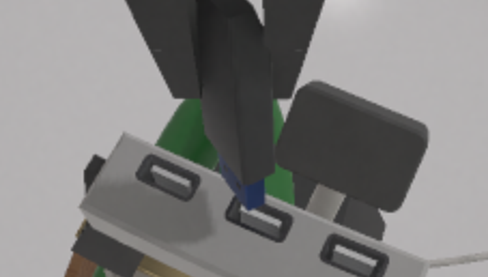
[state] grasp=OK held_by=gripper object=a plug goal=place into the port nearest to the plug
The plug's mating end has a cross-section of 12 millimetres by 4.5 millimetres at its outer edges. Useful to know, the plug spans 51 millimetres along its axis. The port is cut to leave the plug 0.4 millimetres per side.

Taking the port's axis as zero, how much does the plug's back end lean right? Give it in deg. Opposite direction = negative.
-1

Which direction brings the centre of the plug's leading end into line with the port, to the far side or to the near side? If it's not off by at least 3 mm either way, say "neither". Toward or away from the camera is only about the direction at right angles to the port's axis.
near side

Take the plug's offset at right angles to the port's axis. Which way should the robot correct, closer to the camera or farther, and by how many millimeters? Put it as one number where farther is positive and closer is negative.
-3.7 mm

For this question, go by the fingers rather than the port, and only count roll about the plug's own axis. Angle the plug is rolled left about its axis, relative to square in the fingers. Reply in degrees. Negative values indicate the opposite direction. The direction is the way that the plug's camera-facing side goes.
-31

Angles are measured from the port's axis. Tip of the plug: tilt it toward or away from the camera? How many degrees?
Away, 16°

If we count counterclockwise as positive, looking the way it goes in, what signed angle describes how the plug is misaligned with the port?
-34°
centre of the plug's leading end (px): (243, 189)
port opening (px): (258, 217)
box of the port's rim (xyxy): [227, 196, 290, 239]
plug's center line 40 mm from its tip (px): (229, 46)
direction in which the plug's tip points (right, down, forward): [0.03, 0.74, 0.67]
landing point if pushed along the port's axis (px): (244, 203)
